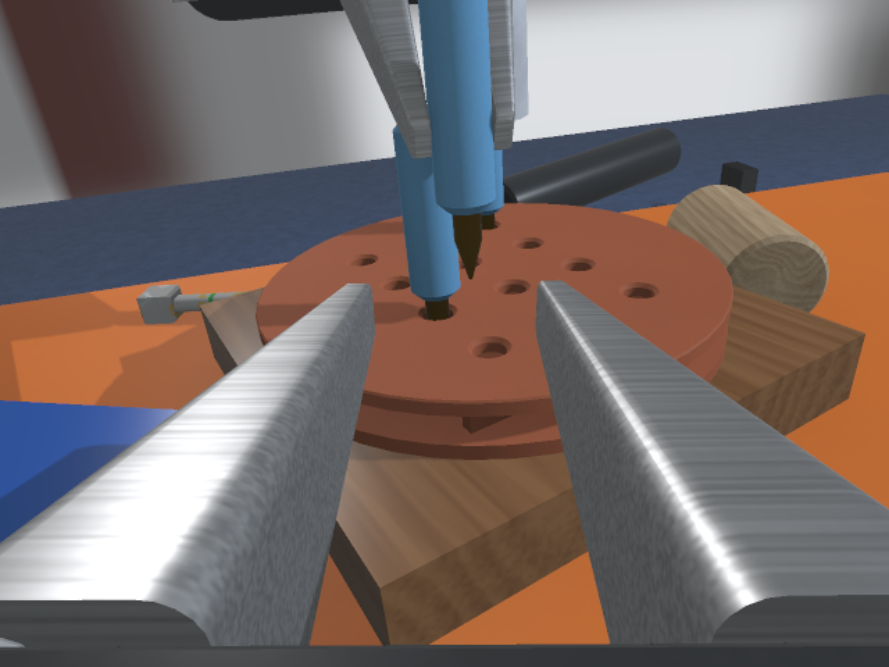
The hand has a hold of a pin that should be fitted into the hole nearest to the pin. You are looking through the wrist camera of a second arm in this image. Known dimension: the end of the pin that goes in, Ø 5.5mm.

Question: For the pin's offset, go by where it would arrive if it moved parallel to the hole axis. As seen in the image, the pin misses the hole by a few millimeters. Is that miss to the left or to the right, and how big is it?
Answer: To the left, 3 mm
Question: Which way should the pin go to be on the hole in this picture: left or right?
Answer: right
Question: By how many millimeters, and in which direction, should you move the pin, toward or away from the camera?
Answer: 3 mm toward the camera
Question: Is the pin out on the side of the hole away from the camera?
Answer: Yes
